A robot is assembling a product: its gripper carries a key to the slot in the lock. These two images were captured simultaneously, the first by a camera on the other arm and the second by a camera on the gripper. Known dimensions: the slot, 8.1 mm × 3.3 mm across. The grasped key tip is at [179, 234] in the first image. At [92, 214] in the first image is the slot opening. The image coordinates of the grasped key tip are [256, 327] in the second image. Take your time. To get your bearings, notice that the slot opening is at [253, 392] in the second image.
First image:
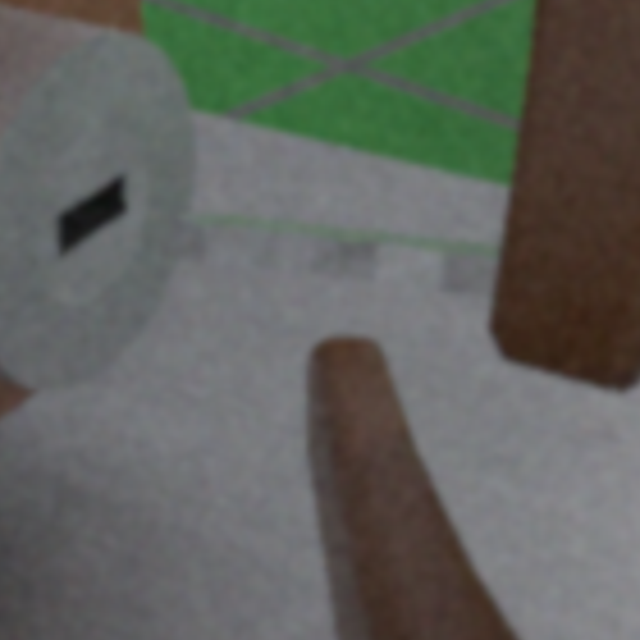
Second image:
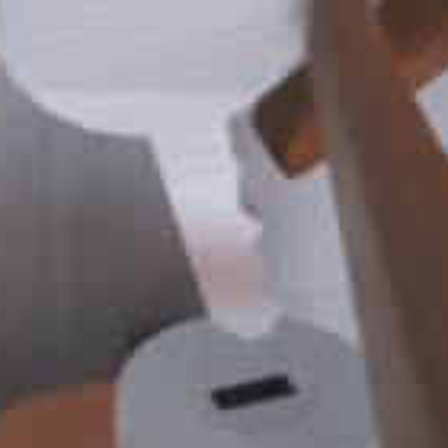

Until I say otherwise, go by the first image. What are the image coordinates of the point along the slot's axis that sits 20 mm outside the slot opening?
[336, 282]
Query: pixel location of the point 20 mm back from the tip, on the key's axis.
[469, 268]
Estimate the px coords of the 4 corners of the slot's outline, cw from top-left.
[55, 216], [124, 171], [127, 212], [58, 258]
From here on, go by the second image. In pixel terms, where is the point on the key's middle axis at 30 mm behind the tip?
[170, 61]
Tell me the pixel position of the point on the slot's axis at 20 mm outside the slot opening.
[258, 208]
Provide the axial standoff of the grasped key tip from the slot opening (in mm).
7.5 mm
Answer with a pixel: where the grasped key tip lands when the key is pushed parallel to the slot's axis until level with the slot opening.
[254, 394]
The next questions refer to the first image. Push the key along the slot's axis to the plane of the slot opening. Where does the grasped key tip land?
[91, 209]
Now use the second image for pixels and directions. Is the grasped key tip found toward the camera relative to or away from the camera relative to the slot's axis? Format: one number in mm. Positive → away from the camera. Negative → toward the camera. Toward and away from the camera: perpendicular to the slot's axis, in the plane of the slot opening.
-0.3
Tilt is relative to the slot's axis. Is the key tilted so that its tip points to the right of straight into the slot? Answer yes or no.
yes
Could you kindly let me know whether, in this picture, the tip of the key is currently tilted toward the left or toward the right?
The tip is tilted toward the right.
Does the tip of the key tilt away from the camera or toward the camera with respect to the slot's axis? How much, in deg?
away, 7 deg
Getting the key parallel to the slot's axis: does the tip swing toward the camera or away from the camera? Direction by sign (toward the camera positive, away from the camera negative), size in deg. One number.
7
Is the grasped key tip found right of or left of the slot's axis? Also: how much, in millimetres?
right, 0.1 mm
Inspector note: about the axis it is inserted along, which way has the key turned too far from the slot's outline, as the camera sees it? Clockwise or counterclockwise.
clockwise
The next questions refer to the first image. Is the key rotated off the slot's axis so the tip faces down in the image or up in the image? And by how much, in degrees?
down, 8 deg
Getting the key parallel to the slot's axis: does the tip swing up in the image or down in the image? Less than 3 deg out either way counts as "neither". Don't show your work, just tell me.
up
